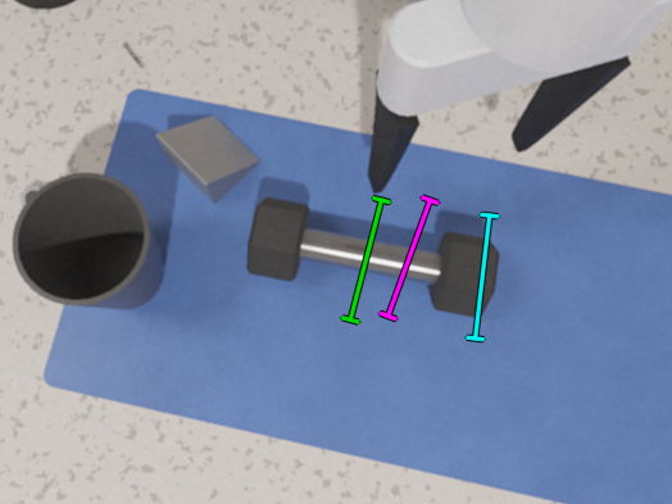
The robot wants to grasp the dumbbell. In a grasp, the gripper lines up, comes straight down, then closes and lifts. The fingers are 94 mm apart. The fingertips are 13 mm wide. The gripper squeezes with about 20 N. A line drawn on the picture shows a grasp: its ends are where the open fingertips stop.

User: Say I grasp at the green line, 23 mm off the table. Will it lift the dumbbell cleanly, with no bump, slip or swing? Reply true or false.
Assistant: true
